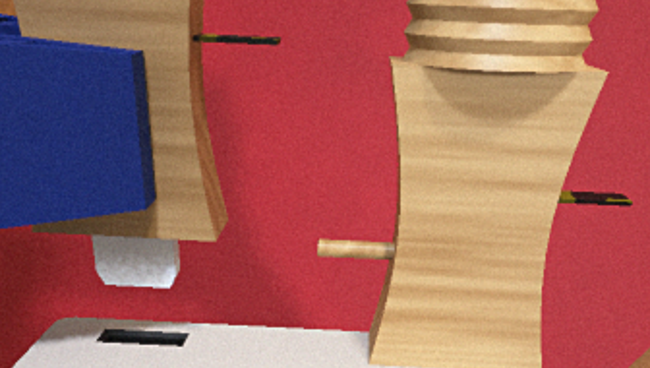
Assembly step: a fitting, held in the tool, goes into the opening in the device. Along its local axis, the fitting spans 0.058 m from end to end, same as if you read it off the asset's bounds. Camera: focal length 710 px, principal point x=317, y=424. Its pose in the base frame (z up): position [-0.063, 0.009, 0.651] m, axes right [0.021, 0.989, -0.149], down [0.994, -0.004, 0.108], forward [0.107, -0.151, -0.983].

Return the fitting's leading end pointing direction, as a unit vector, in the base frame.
[0.90, -0.12, -0.42]
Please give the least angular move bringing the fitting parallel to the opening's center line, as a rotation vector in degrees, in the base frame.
[0, 0, 0]
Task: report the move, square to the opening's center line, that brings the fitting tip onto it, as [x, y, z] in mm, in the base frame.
[0.0, -0.3, 0.1]
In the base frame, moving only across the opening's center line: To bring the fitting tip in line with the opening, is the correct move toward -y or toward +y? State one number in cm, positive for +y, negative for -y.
-0.03
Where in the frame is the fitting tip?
x=140, y=283
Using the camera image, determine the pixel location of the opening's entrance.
x=143, y=337
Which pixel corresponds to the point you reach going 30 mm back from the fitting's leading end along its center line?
x=115, y=38
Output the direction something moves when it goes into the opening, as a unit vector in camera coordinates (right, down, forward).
[-0.03, 0.85, 0.52]
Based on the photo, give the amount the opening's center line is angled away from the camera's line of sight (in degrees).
66 degrees
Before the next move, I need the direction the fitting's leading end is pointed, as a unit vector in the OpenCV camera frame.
[-0.04, 0.85, 0.52]
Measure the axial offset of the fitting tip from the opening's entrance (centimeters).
0.82 cm
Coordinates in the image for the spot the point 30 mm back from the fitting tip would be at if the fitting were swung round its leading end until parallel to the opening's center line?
x=114, y=38
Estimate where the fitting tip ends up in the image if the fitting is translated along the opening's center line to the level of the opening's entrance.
x=145, y=337
